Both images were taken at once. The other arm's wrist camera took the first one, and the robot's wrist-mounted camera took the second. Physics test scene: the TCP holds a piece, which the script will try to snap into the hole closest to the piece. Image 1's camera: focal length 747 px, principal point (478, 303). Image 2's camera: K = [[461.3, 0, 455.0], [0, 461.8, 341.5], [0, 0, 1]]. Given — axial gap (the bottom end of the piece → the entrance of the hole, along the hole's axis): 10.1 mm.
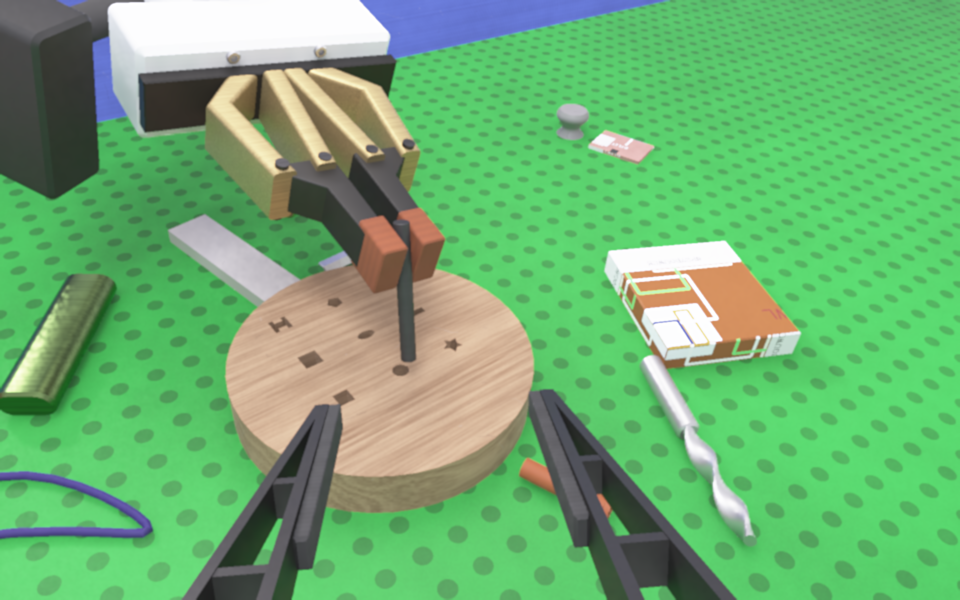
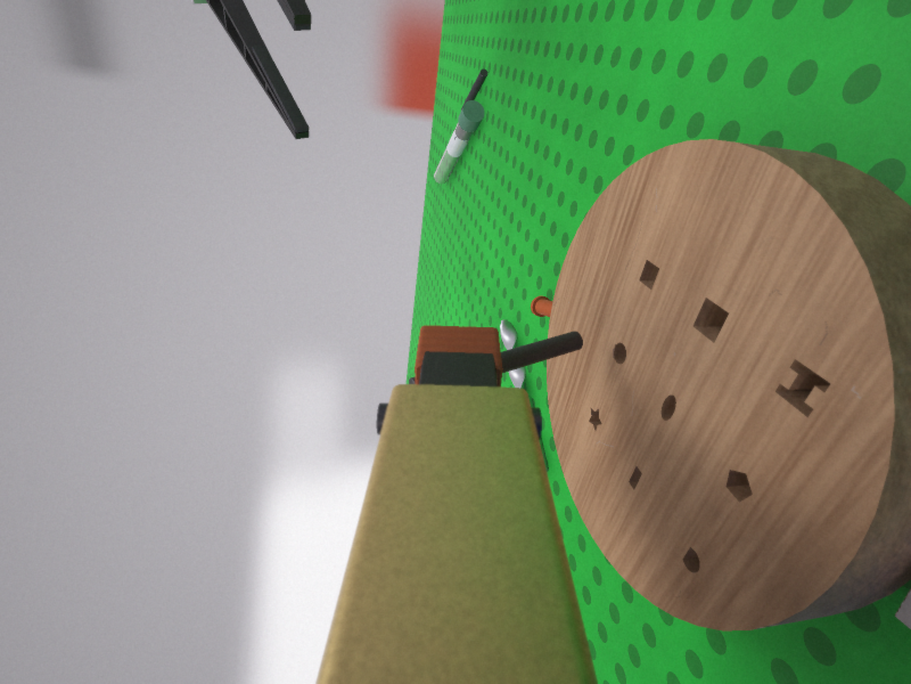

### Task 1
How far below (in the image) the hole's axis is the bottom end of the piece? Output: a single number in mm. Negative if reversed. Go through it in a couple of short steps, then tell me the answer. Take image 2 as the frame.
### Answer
Tip at (577, 340), hole at (619, 353)
Gap along the axis ≈ 10.1 mm
Pushed straight in, it lands at (609, 340)
Its miss has a component of 13.1 px up in the image
Scale that way ≈ 3.64 px/mm
Offset = 13.1 / 3.64 = 3.6 mm
So: -3.6
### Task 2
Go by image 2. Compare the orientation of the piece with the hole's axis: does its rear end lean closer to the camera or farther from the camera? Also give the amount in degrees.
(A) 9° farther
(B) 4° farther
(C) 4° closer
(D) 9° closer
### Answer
D
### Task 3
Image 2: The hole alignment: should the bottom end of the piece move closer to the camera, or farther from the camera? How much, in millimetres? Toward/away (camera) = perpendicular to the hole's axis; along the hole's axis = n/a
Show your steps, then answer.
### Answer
Image 2: tip at (577, 340), hole at (619, 353)
Image 1: tip at (408, 359), hole at (400, 370)
Let g be the gap along the axis, d the offset away from image 2's camera, and s the offset downward in image 2
s ≈ -3.6 mm
In image 2 it looks 10.9 mm out along the axis: 0.83 g + 0.55 d + 0.01 s = 10.9
In image 1 it looks 2.8 mm across the axis (right is positive): 0.92 d + 0.4 s = 2.8
Solving: g = 10.1 mm, d = 4.6 mm
So: 4.6 mm closer
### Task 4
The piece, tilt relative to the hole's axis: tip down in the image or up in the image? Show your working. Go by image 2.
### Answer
Tip at (577, 340)
20 mm back along its center line: (515, 358)
If it were straight, that would be at (508, 339)
The difference has a component of 18.5 px down in the image
At about 3.84 px/mm, that's 18.5 / 3.84 = 4.8 mm
Its rear end leans asin(4.8 / 20) = 14° that way, so its tip points up in the image
So: Up
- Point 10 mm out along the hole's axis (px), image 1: (400, 349)
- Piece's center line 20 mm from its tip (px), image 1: (405, 305)
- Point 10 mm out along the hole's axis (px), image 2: (586, 353)
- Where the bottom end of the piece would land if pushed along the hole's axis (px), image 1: (408, 380)
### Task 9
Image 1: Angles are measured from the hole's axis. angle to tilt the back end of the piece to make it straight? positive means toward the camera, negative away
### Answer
+17°
